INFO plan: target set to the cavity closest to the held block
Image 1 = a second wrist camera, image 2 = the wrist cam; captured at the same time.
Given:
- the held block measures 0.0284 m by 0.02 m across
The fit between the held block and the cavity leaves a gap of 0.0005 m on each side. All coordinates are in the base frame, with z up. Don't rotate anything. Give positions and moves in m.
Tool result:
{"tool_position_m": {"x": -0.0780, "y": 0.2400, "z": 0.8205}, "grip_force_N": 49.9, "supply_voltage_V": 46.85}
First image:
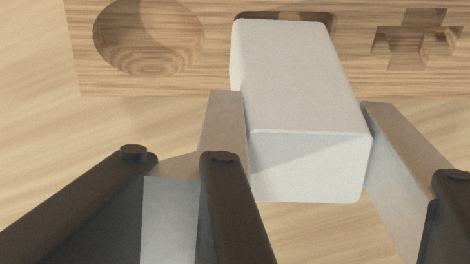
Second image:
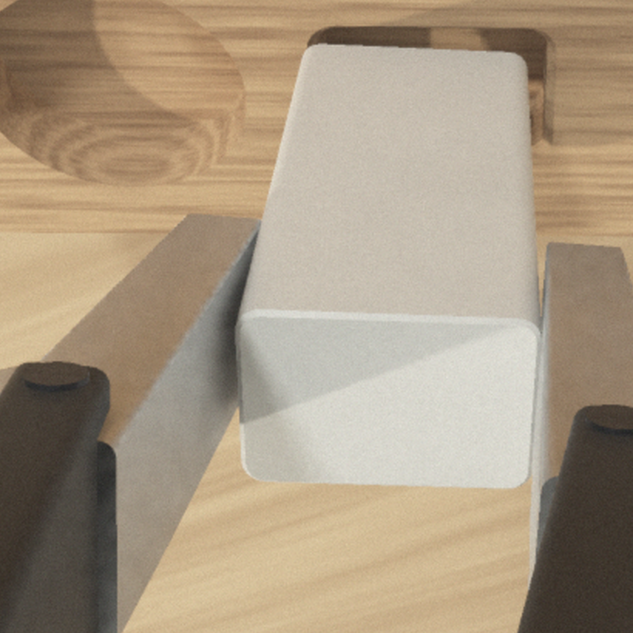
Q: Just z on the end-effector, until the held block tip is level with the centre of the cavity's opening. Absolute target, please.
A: {"x": -0.0780, "y": 0.2400, "z": 0.8162}
